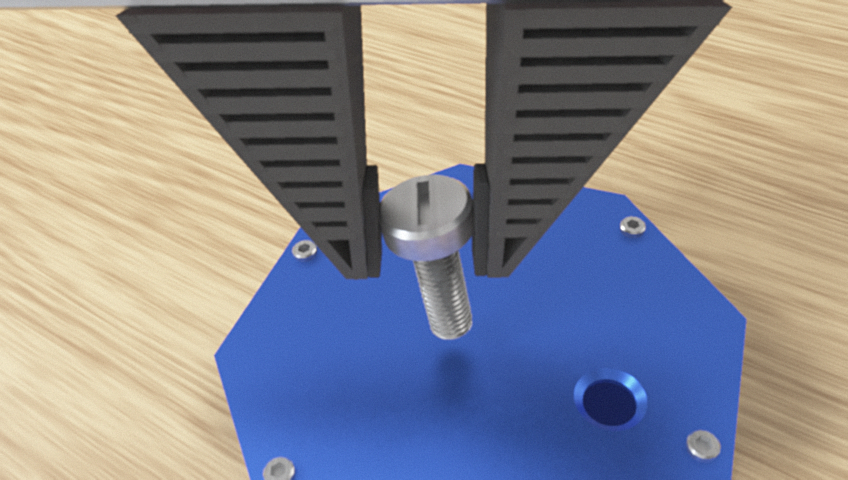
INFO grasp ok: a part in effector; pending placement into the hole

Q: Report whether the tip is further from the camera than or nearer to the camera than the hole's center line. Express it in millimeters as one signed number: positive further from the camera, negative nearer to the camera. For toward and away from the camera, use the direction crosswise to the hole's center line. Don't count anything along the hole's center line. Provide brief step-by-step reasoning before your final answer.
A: Tip at [451, 323], hole at [610, 398]
Gap along the axis ≈ 6.7 mm
Pushed straight in, it lands at [453, 344]
Its miss has a component of 40.4 px further from the camera
Scale that way ≈ 4.62 px/mm
Offset = 40.4 / 4.62 = 8.7 mm
Answer: 8.7
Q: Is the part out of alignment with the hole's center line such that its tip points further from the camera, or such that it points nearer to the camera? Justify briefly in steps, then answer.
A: If it were straight, the part would be seen about 37° from end-on
It's seen about 40° from end-on
Its top leans 40 - 37 = 3° further from the camera, so its tip points nearer to the camera
Answer: nearer
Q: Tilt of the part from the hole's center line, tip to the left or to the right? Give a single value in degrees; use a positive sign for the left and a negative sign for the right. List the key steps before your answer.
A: Tip at [451, 323]
30 mm back along its center line: [423, 202]
If it were straight, that would be at [442, 207]
The difference has a component of 20.5 px to the left
At about 6.37 px/mm, that's 20.5 / 6.37 = 3.2 mm
Its top leans asin(3.2 / 30) = 6° that way, so its tip points to the right
Answer: -6
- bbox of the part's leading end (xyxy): [431, 307, 472, 340]
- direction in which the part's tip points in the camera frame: [0.17, 0.71, 0.68]
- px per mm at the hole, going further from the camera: 4.9
